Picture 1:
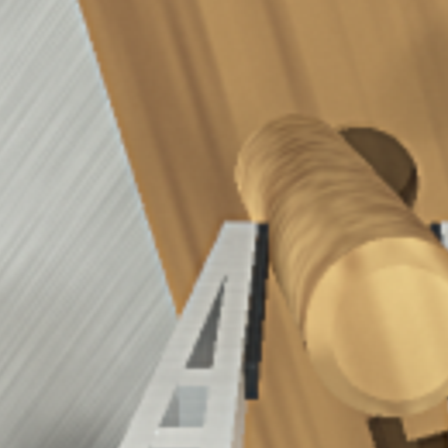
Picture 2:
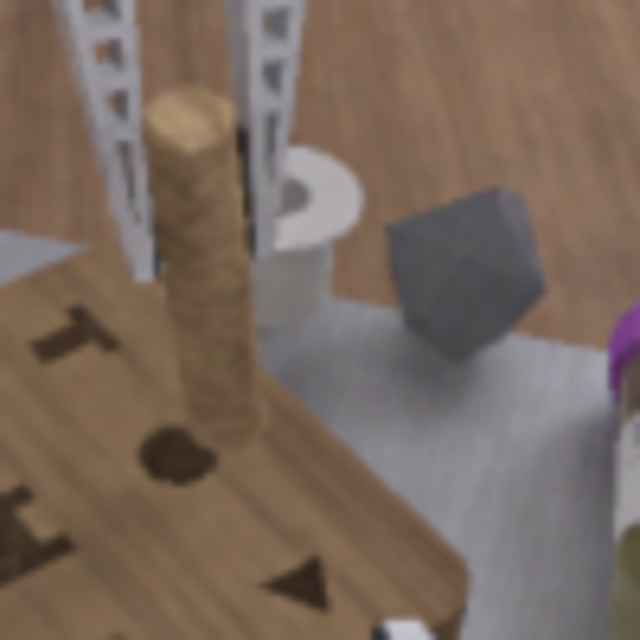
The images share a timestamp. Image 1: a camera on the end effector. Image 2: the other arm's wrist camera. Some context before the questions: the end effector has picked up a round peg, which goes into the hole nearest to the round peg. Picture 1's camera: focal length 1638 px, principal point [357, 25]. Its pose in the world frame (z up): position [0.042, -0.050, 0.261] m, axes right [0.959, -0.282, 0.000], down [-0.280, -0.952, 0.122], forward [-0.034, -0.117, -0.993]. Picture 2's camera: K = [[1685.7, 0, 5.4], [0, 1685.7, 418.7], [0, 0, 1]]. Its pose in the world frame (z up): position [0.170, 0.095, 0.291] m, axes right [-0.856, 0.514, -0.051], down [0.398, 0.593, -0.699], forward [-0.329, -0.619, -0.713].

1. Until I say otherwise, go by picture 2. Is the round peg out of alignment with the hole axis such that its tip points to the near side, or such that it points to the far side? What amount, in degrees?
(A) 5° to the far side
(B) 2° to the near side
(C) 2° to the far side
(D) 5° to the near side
A
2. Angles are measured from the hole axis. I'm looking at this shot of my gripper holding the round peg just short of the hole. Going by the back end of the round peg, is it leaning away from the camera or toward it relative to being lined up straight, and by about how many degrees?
Toward the camera, 5°
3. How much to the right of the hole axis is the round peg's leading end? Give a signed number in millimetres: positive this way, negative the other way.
10
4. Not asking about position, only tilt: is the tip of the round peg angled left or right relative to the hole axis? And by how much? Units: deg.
7° right
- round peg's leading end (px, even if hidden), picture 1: [293, 169]
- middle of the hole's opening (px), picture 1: [360, 185]
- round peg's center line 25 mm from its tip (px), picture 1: [315, 204]
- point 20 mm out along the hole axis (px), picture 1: [361, 219]
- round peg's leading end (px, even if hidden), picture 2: [227, 427]
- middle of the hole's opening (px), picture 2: [177, 453]
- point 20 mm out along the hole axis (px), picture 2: [179, 384]
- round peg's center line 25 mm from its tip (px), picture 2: [216, 344]
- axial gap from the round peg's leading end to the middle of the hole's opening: 9 mm
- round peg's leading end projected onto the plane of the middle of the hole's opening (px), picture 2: [225, 457]
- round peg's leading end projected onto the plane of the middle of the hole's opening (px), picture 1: [295, 156]
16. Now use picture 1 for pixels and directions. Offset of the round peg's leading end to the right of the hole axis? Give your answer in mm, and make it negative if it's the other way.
-9
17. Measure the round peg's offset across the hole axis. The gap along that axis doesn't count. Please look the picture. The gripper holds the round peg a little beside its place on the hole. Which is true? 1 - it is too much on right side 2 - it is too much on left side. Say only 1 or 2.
2
